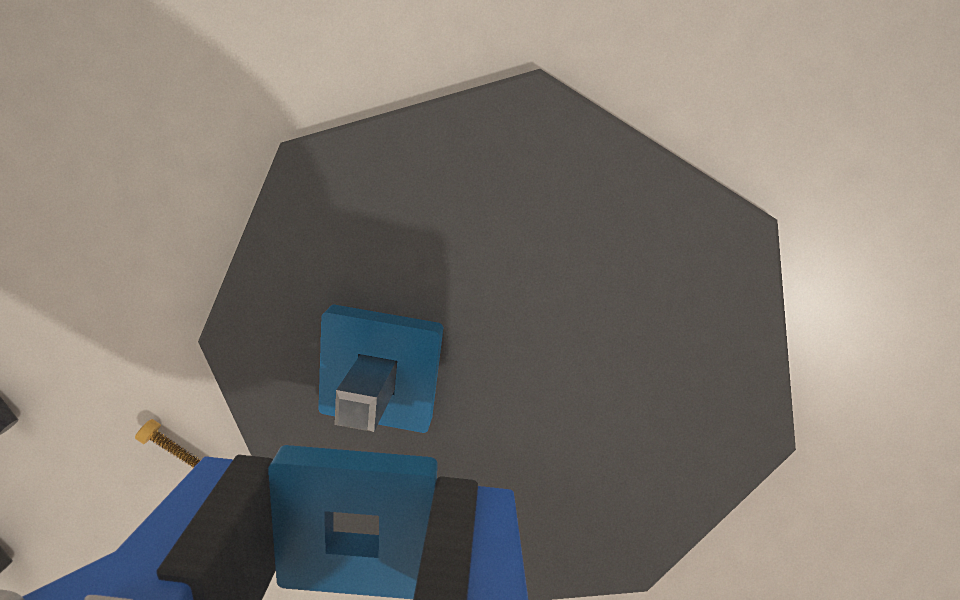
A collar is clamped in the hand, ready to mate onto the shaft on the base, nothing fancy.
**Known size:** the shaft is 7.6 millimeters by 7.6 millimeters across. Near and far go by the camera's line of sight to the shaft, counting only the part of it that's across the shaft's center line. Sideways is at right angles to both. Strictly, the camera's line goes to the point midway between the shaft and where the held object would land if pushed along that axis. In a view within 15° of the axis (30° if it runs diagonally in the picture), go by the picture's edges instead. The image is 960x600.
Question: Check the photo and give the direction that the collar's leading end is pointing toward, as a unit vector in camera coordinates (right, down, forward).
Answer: [0.04, -0.35, 0.93]
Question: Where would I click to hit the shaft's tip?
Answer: [353, 414]
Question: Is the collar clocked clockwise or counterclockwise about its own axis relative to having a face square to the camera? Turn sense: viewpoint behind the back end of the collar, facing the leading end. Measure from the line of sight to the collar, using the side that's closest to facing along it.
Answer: Counterclockwise
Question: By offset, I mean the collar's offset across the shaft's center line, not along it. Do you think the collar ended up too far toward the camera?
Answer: No
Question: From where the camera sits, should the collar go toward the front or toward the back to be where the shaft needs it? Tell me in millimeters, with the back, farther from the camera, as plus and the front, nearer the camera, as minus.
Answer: -4.5 mm
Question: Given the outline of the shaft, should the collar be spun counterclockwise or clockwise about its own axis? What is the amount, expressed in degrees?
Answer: Clockwise, 4°
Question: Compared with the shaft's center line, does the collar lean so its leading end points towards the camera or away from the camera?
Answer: Away
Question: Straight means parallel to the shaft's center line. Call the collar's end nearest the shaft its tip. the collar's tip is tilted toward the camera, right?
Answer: no
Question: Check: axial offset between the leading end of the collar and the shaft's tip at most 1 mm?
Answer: No
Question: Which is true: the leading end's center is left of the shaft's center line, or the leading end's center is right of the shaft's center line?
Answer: Right
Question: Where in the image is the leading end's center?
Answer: [358, 513]
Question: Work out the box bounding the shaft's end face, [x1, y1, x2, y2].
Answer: [338, 398, 369, 429]
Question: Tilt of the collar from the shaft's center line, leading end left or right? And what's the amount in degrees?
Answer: Left, 4°
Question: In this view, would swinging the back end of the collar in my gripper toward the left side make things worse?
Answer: No
